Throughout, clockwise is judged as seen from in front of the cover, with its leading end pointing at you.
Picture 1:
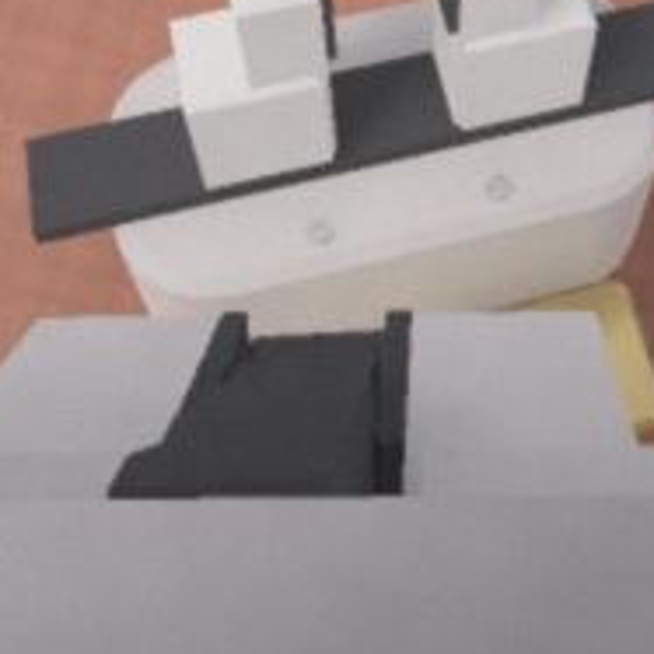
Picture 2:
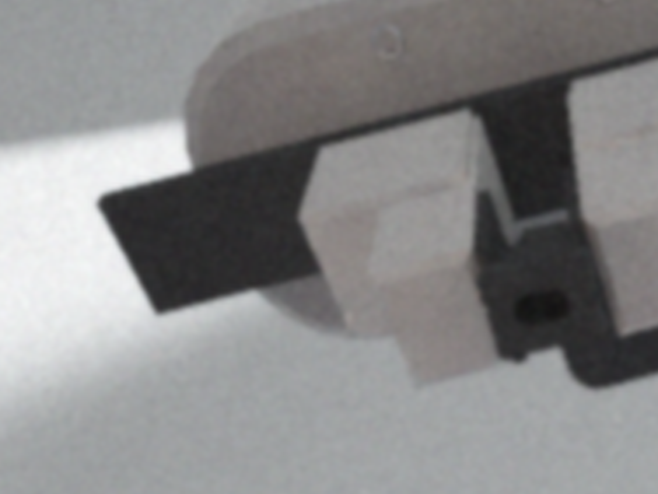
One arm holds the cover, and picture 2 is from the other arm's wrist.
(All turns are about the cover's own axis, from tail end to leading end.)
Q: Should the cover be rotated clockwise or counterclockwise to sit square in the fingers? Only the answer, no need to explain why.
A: Counterclockwise

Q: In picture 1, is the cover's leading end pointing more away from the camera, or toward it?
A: Away
